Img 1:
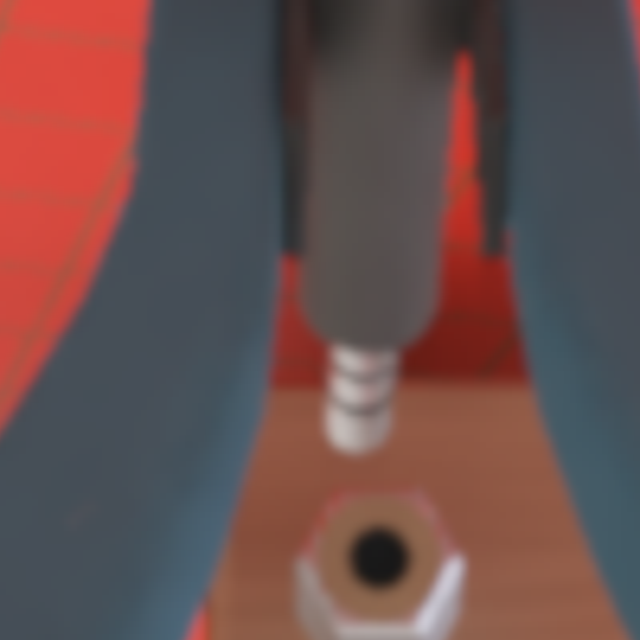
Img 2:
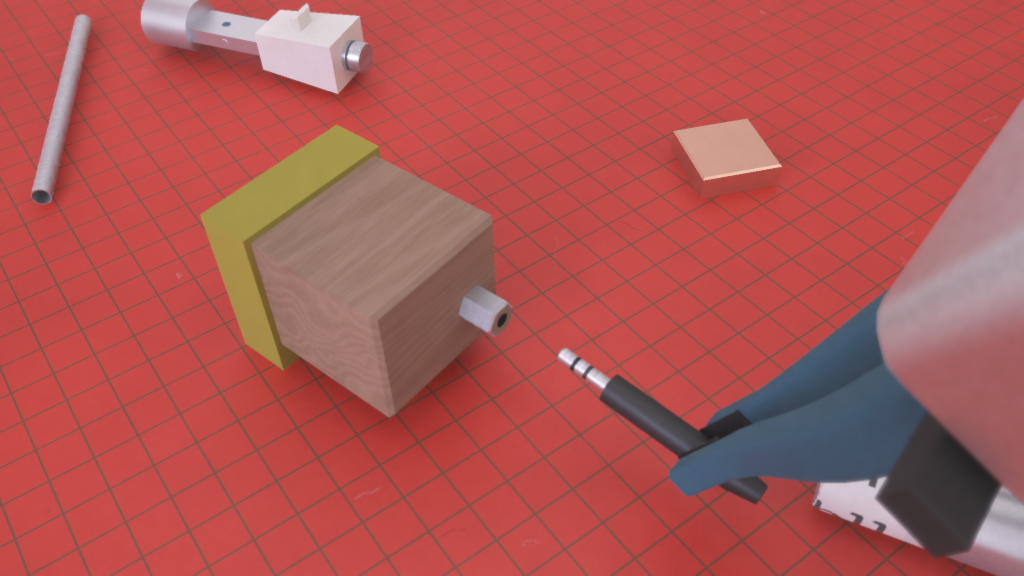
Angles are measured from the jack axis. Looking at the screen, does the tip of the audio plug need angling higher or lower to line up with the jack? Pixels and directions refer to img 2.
Lower

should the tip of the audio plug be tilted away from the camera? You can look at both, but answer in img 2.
yes

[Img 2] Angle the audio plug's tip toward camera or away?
away

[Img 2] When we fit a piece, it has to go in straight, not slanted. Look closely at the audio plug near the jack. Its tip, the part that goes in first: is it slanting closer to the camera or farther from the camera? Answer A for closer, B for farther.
A

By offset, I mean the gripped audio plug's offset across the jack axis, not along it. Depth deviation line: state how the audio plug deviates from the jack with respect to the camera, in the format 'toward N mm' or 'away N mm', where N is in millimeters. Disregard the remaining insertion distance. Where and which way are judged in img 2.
away 2.2 mm
